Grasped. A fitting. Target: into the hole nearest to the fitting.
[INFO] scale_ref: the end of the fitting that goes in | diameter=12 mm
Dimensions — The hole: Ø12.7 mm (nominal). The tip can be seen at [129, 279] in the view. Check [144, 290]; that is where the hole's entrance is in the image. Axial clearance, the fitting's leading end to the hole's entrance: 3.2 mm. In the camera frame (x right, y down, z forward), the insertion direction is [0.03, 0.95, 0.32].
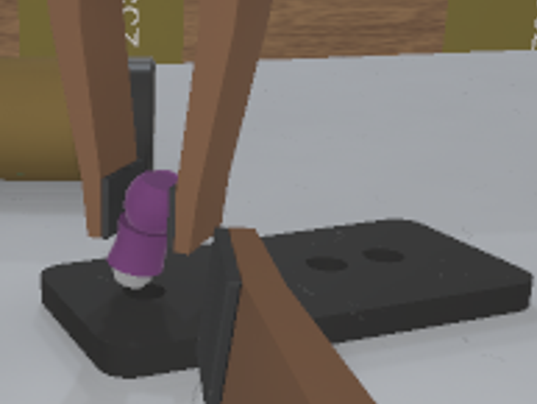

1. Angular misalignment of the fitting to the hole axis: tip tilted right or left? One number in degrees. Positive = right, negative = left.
-15.1
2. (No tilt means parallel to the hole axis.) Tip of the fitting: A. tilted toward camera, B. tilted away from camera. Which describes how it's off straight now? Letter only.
B
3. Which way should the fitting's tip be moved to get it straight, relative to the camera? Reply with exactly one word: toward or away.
toward
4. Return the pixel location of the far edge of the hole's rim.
[144, 282]
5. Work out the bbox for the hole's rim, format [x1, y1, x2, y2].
[122, 282, 165, 299]
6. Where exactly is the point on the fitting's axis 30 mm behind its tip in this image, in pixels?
[158, 192]
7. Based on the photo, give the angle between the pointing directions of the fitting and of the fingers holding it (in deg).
17.7 degrees
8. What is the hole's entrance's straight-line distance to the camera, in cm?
29.8 cm
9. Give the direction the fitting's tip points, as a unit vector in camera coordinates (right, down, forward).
[-0.21, 0.85, 0.49]
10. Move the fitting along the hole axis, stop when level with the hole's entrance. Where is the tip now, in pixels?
[129, 288]
